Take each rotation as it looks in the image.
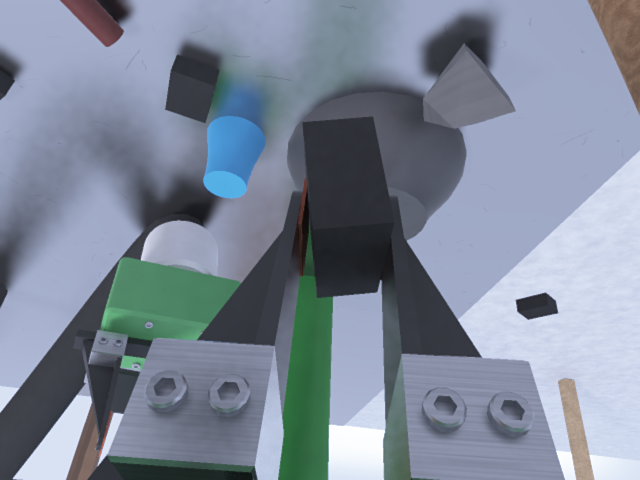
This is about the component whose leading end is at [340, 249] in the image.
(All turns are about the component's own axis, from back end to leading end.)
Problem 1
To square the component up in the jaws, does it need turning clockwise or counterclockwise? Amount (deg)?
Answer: Clockwise, 9°
